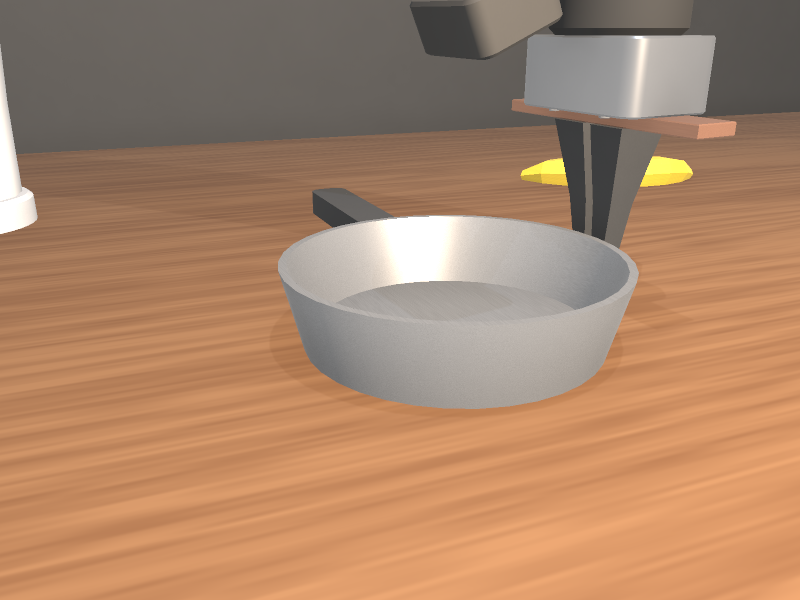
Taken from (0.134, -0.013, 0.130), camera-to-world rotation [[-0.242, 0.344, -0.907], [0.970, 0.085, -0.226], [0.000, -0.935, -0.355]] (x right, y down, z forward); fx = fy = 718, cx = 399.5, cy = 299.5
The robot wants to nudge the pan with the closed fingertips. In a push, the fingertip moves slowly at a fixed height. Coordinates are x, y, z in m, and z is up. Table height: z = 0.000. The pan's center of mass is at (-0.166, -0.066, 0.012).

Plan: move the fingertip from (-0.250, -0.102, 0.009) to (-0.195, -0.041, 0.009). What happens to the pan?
It slides, and turns clockwise by about 30° (seen from above).
